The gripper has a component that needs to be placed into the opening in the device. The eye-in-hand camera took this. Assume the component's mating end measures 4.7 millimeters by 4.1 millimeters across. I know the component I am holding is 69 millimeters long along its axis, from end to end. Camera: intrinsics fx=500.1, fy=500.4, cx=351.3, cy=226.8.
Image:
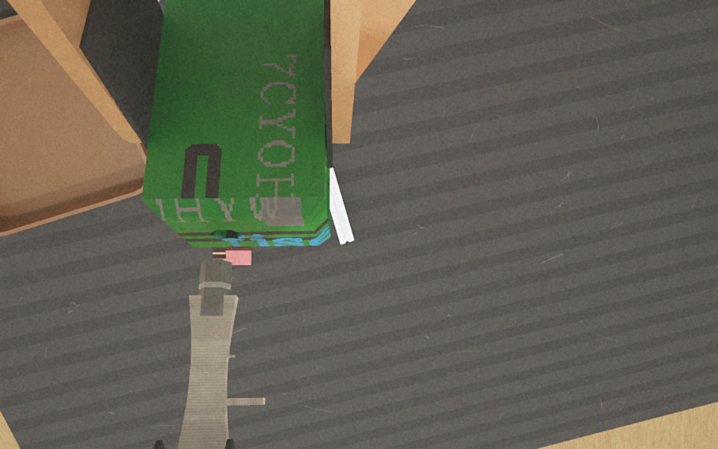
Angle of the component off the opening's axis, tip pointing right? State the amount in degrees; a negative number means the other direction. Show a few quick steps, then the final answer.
Tip at (216, 262)
20 mm back along its center line: (207, 400)
If it were straight, that would be at (207, 400)
The difference has a component of 0.0 px left
At about 7.34 px/mm, that's 0.0 / 7.34 = 0.0 mm
Its back end leans asin(0.0 / 20) = 0° that way
Answer: 0
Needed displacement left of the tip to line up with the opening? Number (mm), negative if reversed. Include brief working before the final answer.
Tip at (216, 262), opening at (226, 234)
Gap along the axis ≈ 4.6 mm
Pushed straight in, it lands at (218, 233)
Its miss has a component of 7.9 px left
Scale that way ≈ 6.58 px/mm
Offset = 7.9 / 6.58 = 1.2 mm
Answer: -1.2
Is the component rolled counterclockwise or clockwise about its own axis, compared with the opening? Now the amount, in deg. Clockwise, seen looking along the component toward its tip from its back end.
Clockwise, 5°
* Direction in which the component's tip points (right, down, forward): [-0.02, -0.95, 0.30]
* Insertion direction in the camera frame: [-0.02, -0.95, 0.30]
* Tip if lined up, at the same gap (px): (224, 262)
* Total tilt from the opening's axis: 0°
